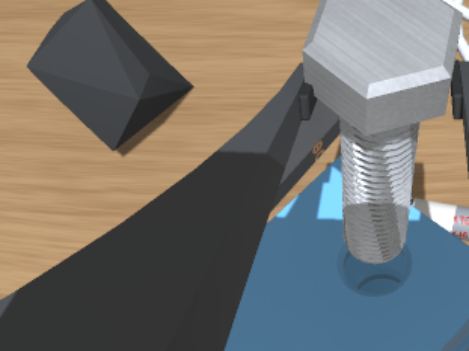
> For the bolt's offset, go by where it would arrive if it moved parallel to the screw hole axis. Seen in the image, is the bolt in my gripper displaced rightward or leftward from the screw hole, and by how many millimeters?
Rightward, 1.2 mm

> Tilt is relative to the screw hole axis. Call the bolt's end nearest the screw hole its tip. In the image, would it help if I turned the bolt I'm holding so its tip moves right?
Yes

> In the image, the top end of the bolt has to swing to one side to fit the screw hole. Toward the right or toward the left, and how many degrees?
Toward the left, 5.0°

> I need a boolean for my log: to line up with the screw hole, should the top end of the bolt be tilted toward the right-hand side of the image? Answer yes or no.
no
